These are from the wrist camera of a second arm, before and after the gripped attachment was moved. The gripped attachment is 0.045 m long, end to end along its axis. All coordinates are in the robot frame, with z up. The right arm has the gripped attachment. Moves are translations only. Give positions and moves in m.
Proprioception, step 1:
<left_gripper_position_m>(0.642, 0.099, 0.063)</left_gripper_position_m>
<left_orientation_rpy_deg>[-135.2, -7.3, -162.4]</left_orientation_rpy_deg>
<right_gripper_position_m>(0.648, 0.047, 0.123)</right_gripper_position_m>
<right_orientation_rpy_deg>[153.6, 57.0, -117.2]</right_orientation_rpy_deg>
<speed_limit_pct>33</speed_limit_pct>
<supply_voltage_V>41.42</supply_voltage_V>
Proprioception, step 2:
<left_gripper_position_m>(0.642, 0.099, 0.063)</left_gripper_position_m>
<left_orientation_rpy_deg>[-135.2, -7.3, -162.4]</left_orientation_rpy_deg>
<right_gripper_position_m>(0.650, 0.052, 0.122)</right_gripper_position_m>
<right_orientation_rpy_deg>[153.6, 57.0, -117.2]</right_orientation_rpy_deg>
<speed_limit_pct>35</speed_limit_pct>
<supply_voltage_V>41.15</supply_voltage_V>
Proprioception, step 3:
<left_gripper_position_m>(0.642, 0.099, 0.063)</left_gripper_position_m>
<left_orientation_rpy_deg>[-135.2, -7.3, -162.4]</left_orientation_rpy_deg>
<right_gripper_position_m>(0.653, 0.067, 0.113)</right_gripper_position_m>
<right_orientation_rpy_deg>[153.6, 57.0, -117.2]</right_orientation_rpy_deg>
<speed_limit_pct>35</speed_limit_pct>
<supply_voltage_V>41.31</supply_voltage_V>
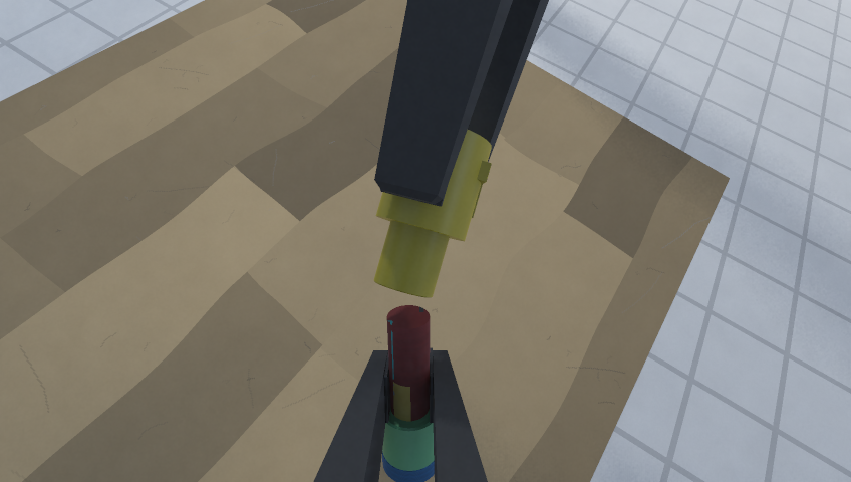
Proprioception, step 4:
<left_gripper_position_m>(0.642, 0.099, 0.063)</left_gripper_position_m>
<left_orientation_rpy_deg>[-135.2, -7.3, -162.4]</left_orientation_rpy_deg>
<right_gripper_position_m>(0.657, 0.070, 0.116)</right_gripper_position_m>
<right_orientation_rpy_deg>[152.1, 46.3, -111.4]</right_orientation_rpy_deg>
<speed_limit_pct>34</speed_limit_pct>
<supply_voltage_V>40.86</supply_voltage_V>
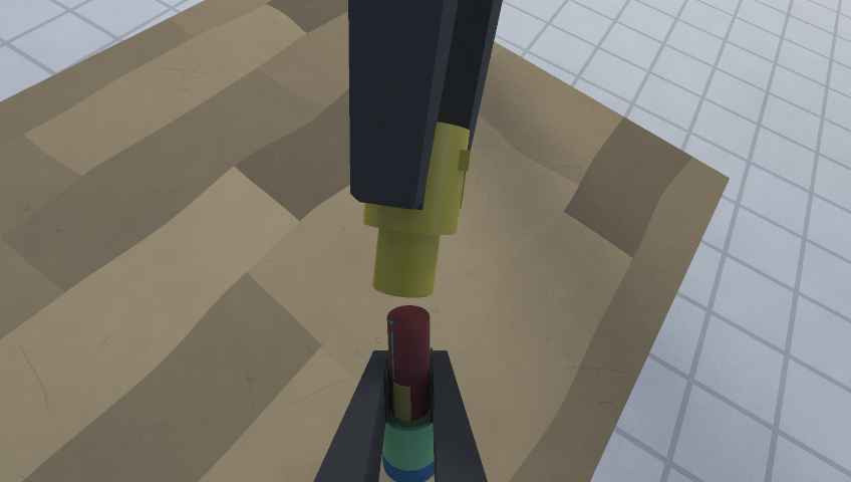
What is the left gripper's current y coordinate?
0.099
